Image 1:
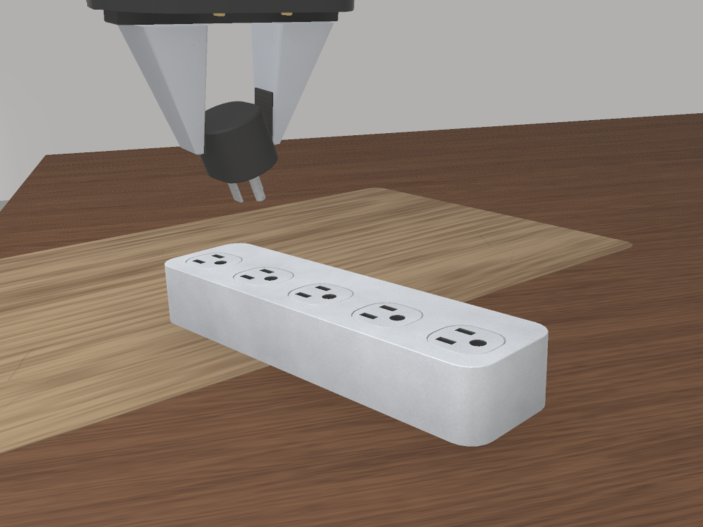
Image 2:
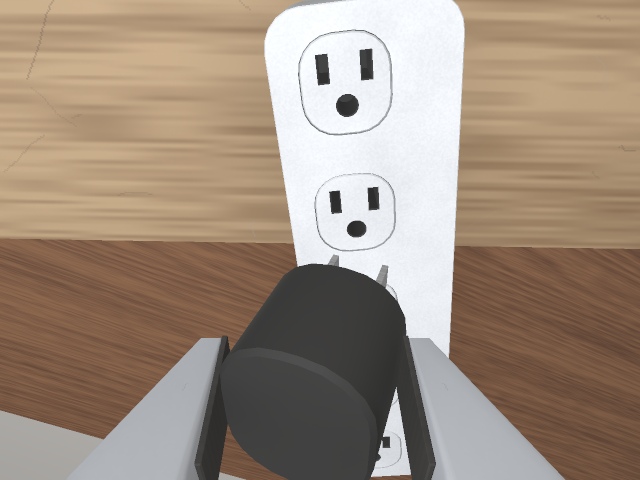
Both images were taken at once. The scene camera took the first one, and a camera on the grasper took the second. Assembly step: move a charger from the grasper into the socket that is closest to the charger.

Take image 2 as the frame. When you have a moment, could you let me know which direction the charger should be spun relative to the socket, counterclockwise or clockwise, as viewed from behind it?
Counterclockwise
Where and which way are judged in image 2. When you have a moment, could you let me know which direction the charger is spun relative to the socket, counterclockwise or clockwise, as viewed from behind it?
Clockwise
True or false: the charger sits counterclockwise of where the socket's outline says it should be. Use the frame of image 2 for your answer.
False.
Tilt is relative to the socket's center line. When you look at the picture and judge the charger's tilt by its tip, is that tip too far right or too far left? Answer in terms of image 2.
The tip is too far right.
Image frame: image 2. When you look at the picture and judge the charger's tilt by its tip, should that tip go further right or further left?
The tip should go further left.
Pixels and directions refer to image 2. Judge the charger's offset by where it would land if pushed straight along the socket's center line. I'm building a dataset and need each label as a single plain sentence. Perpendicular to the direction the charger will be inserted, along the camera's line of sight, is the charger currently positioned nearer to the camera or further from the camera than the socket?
It is positioned nearer to the camera.
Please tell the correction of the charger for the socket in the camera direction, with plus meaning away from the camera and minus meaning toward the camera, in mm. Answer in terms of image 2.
+1 mm
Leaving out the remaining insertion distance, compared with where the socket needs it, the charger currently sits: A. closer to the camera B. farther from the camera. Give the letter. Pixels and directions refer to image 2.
A
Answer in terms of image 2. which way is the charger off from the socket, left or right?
left
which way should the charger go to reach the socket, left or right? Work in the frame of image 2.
right
